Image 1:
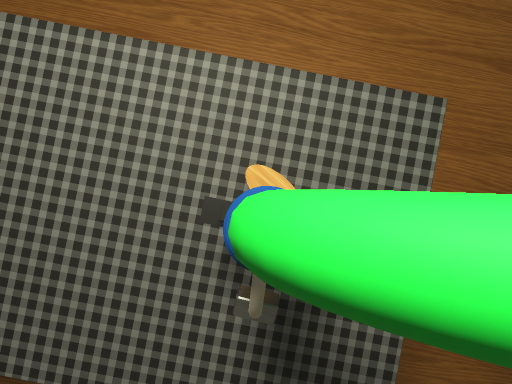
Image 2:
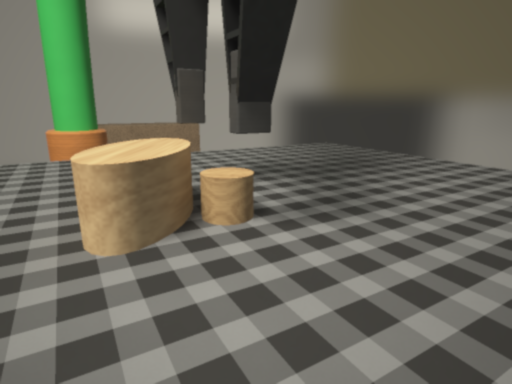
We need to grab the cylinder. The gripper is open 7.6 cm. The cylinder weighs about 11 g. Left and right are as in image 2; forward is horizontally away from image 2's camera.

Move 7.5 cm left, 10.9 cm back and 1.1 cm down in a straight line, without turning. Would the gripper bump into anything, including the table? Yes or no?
No
